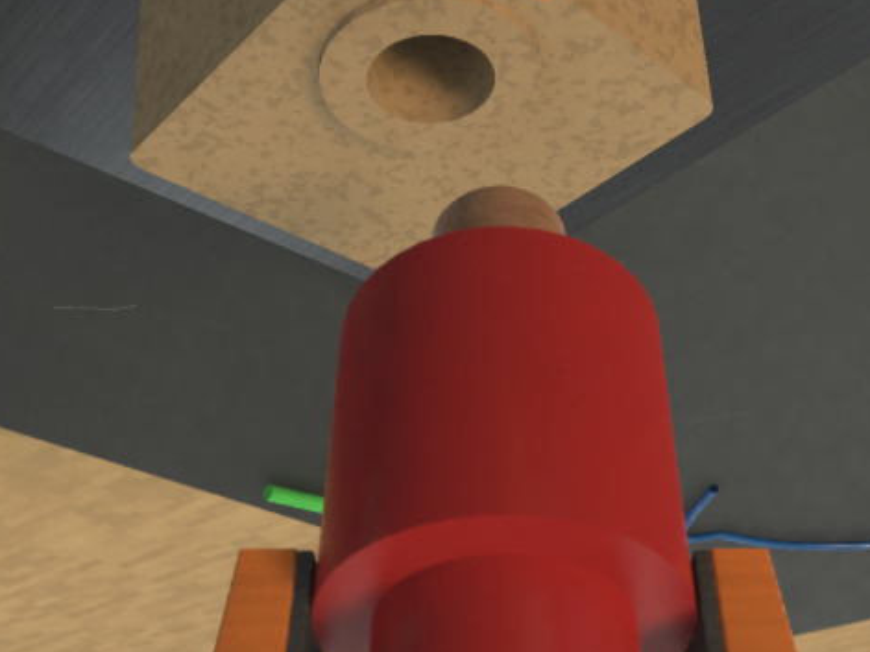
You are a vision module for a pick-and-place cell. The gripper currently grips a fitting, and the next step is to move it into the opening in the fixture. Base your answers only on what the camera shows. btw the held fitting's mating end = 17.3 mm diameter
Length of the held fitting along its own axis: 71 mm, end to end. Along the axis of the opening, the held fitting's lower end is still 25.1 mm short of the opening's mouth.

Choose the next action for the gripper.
Swing the fitting's rear end 2° right and 17° to the far side, pivoting on its tip. Shift the fitting 8 mm left and 1 mm to the near side. Then push it straight in.
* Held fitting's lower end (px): (498, 238)
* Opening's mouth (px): (431, 81)
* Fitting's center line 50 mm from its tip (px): (503, 555)
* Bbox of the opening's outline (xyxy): [366, 34, 494, 123]
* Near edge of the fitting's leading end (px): (498, 185)
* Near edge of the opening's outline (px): (426, 34)
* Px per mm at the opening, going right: 7.3
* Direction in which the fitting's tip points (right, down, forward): [0.00, -0.79, 0.62]
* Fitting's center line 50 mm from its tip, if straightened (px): (523, 613)
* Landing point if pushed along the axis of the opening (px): (488, 82)
